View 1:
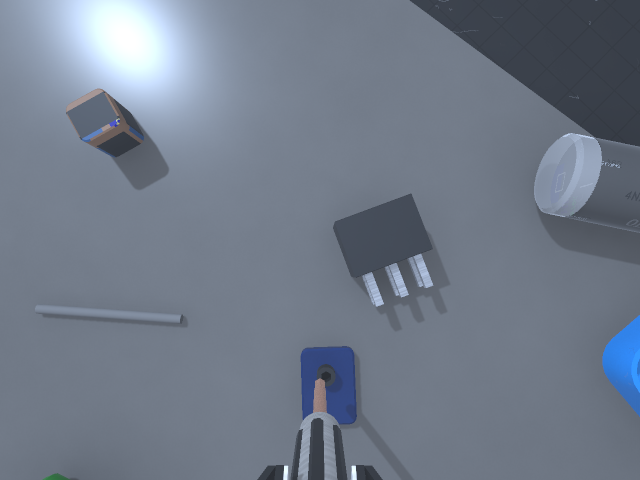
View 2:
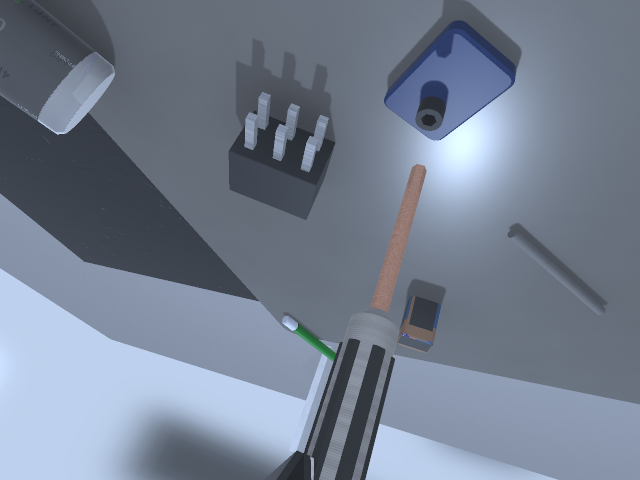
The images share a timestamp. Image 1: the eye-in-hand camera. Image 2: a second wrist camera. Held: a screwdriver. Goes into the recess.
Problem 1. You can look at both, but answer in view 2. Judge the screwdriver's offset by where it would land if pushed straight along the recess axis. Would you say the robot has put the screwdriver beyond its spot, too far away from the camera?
Yes

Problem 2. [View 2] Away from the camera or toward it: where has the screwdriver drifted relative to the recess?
Away from it

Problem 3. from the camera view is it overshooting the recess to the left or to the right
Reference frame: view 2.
to the right

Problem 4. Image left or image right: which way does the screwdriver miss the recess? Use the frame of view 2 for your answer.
Image right
